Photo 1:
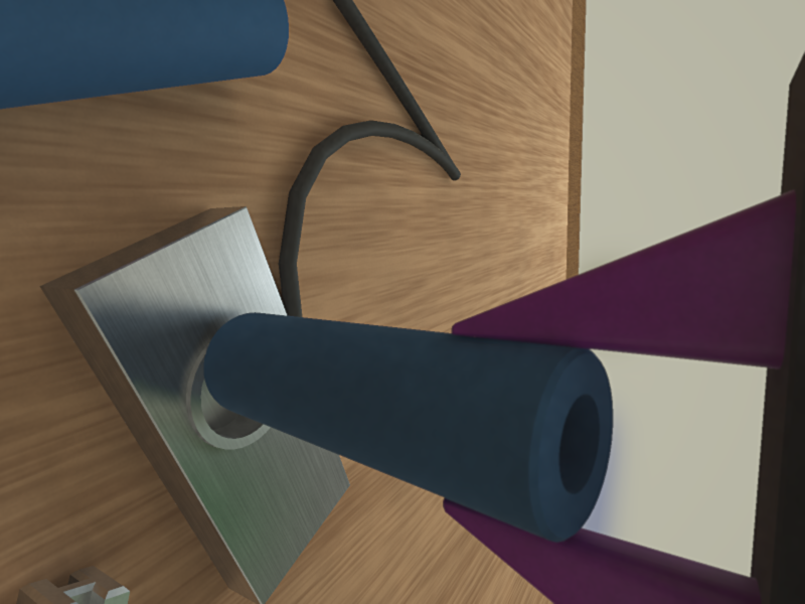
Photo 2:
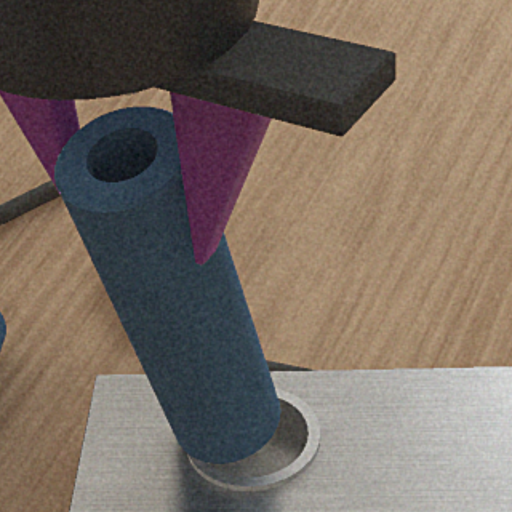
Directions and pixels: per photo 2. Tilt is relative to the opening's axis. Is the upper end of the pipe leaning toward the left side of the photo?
Yes
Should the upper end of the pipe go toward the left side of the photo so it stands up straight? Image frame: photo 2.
No
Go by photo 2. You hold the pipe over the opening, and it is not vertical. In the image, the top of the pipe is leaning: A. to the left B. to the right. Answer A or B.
A
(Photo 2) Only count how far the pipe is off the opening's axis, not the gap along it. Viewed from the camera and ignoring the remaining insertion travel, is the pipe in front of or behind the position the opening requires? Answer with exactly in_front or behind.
behind
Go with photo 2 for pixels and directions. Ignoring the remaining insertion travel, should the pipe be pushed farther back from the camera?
No.
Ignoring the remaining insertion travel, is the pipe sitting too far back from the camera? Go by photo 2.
Yes.
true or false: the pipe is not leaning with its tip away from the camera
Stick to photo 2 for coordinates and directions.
false
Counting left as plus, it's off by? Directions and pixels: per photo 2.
6.2 mm
